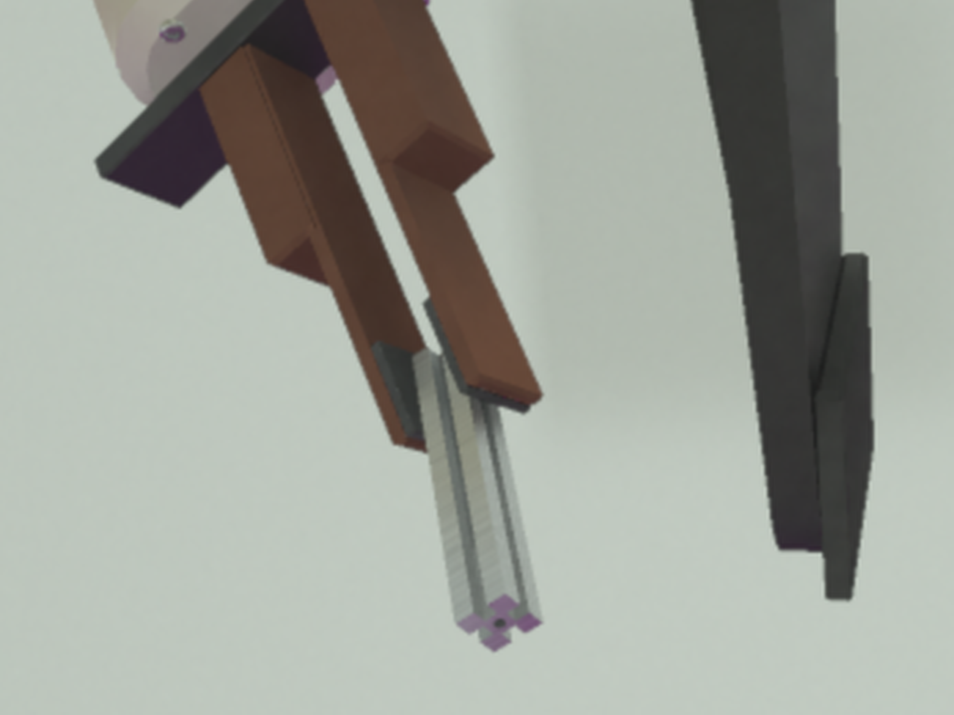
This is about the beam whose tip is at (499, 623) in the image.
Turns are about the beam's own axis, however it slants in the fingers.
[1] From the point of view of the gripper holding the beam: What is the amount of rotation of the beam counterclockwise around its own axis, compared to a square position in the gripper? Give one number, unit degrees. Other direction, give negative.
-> 9
